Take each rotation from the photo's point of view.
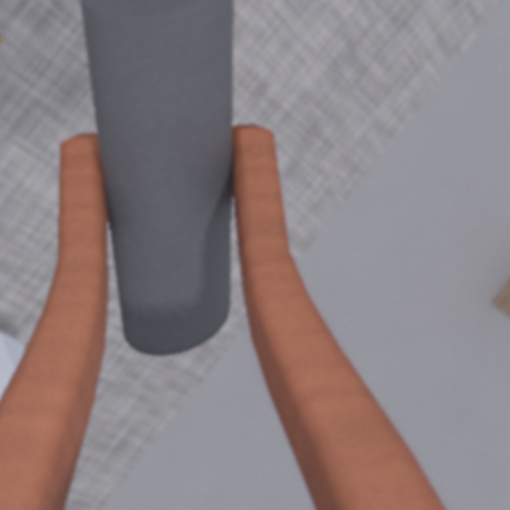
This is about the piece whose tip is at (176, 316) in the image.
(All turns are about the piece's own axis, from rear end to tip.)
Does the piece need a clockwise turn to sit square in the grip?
Yes
